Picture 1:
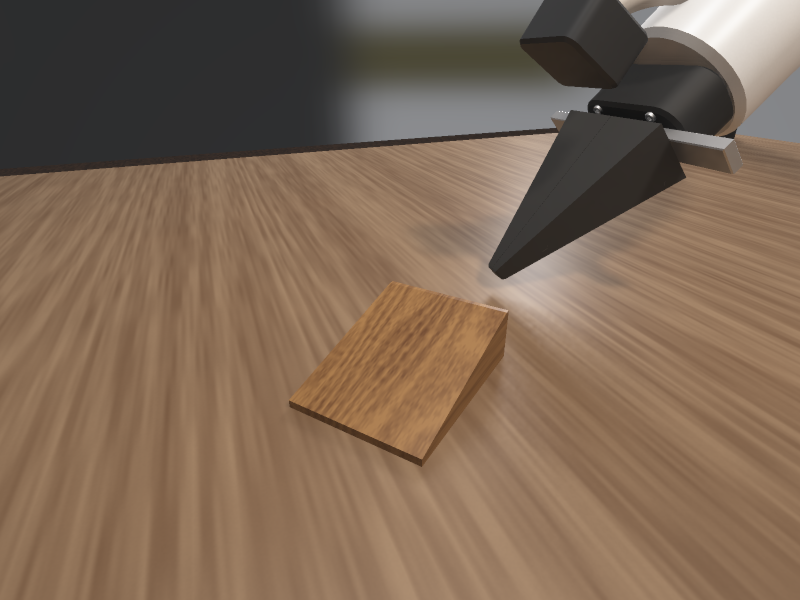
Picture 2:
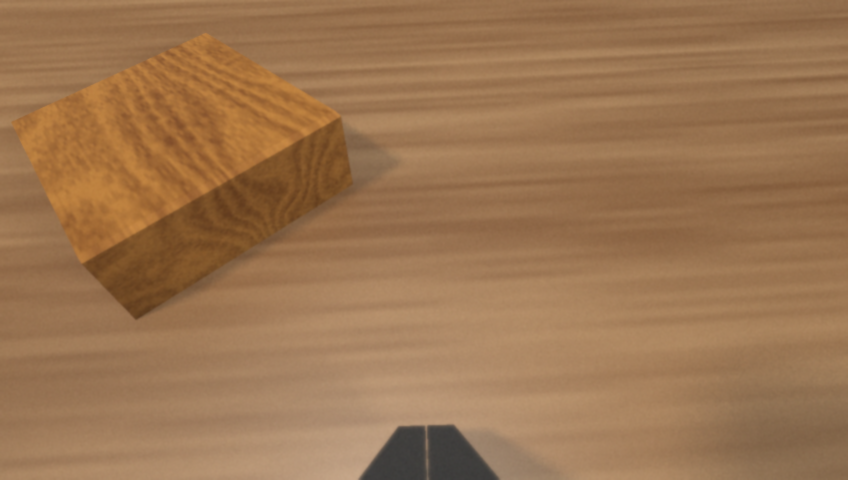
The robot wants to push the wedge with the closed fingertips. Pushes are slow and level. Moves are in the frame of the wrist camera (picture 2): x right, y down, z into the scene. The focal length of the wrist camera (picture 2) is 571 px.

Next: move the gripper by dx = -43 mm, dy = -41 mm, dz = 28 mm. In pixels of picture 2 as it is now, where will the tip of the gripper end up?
[217, 195]

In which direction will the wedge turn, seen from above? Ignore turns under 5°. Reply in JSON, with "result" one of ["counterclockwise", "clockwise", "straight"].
{"result": "straight"}

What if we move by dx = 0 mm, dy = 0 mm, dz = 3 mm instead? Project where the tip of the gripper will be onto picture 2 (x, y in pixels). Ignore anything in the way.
[426, 437]

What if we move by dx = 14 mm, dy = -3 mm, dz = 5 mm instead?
[510, 414]
